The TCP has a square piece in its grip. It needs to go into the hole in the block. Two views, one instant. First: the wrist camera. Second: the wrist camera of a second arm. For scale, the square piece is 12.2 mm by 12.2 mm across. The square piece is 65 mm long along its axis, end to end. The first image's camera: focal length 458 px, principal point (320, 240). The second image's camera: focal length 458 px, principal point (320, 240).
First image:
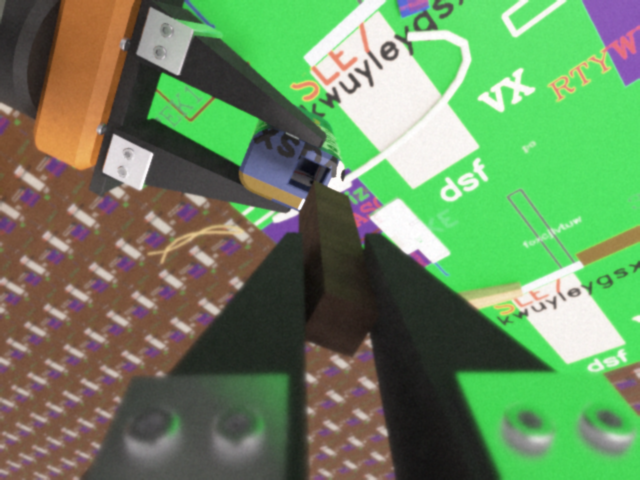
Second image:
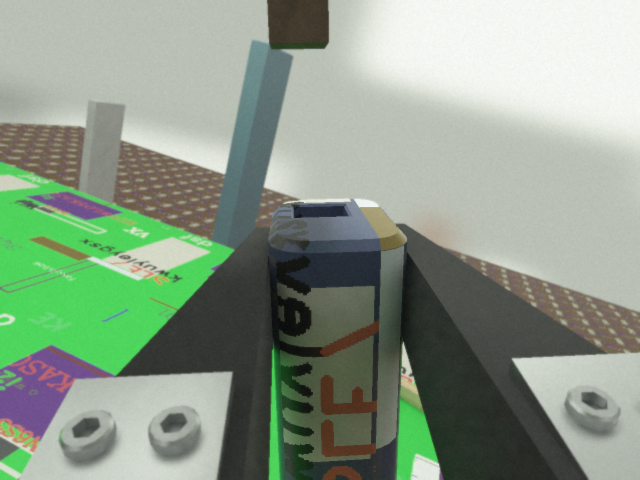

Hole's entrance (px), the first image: (308, 176)
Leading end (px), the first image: (323, 204)
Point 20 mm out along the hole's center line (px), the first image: (309, 194)
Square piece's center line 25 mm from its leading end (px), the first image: (327, 237)
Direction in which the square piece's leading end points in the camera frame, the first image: [-0.04, -0.44, 0.90]
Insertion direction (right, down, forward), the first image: [-0.04, -0.44, 0.90]
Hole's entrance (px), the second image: (320, 210)
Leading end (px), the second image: (298, 46)
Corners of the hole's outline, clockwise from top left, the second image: (293, 205), (343, 203), (349, 215), (293, 217)
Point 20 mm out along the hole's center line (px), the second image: (318, 122)
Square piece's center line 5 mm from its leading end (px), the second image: (297, 20)
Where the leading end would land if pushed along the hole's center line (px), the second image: (302, 208)
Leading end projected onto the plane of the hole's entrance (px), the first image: (318, 170)
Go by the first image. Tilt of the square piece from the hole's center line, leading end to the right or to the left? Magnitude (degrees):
0°
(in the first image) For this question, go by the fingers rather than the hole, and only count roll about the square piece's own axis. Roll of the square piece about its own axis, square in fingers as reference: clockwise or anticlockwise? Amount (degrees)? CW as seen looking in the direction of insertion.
Clockwise, 24°
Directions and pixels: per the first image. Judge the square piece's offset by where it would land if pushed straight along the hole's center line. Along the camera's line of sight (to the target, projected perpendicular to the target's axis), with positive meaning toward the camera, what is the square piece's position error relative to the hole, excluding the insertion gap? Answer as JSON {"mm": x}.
{"mm": 2}
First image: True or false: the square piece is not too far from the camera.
True
